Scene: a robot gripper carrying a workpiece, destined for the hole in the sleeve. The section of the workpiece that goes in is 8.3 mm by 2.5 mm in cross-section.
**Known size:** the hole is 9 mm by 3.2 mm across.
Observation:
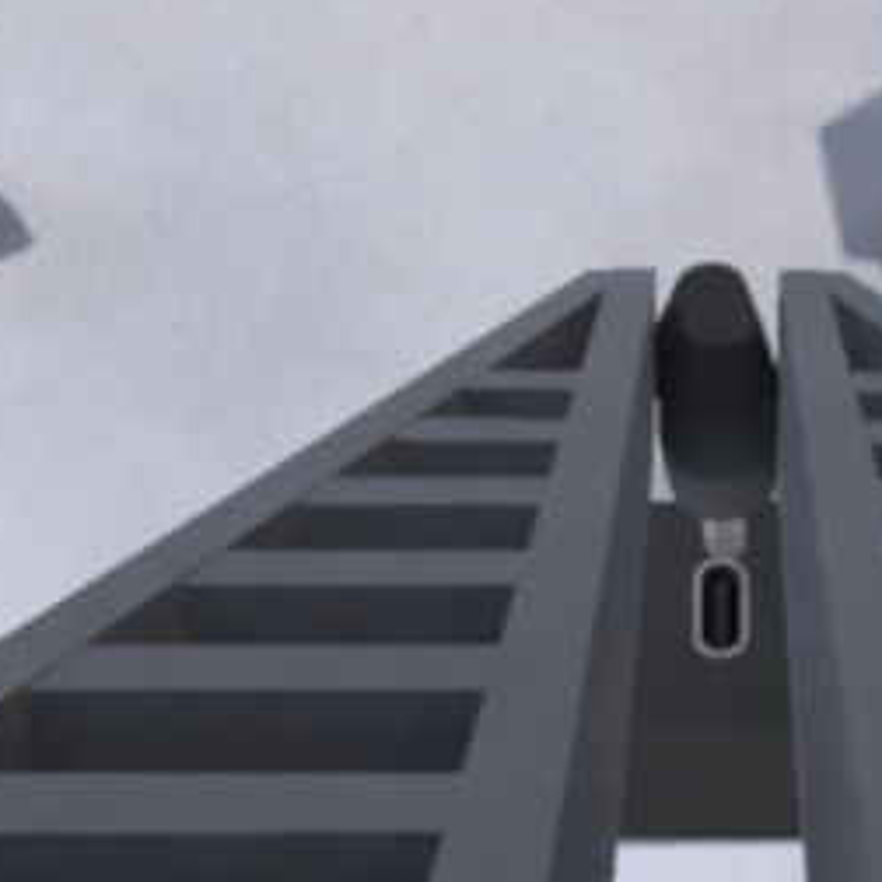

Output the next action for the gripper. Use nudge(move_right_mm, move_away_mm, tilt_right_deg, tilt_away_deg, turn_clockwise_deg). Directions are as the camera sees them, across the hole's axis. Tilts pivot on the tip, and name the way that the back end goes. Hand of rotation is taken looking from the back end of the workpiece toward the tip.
nudge(0.4, 2.0, 1, 14, 14)
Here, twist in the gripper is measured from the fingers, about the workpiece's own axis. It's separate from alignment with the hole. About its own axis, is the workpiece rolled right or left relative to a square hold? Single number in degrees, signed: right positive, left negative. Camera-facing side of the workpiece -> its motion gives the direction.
14
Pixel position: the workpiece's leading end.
[716, 512]
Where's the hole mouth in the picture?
[720, 606]
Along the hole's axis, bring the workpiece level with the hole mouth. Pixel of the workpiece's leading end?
[715, 627]
